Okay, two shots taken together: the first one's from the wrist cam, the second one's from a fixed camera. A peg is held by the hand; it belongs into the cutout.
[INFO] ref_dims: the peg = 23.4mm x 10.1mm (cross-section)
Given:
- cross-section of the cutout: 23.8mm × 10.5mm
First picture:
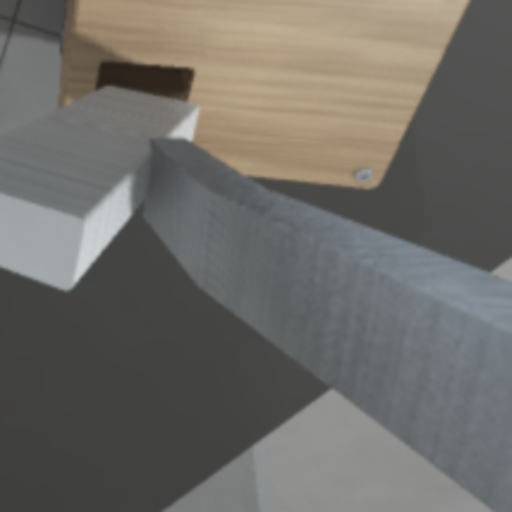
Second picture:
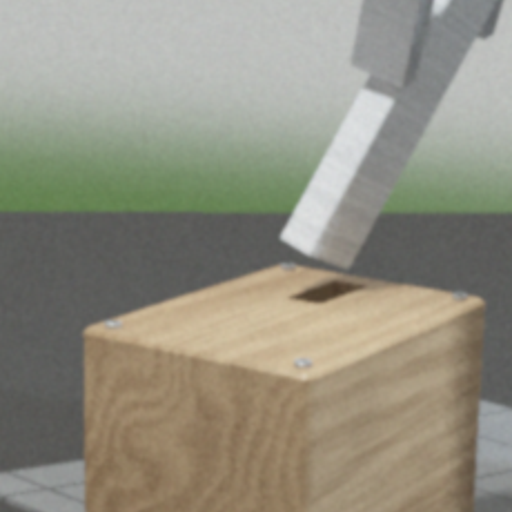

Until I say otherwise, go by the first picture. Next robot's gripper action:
Tilt the peg's rear end 13° right and 25° to the far side, pivoting on its tip. Shift the peg 0.5 mm right and 3.8 mm to the near side. Then guide it straight in.
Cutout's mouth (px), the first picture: (143, 82)
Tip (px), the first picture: (146, 114)
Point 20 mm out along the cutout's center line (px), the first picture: (150, 123)
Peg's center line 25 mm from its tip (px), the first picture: (121, 132)
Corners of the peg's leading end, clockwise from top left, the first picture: (104, 85), (200, 104), (190, 144), (97, 122)
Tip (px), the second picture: (315, 253)
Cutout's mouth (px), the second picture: (327, 292)
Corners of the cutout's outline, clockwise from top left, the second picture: (284, 298), (334, 280), (369, 286), (320, 304)
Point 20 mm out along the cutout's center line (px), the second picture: (330, 215)
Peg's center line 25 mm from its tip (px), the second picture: (362, 167)
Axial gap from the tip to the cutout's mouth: 9.6 mm
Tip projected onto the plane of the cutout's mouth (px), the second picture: (314, 290)
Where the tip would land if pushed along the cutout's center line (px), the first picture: (143, 94)
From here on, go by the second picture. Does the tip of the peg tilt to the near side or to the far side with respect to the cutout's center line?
Near side
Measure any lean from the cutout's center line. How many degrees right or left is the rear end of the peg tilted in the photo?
27° right.
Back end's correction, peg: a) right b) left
b
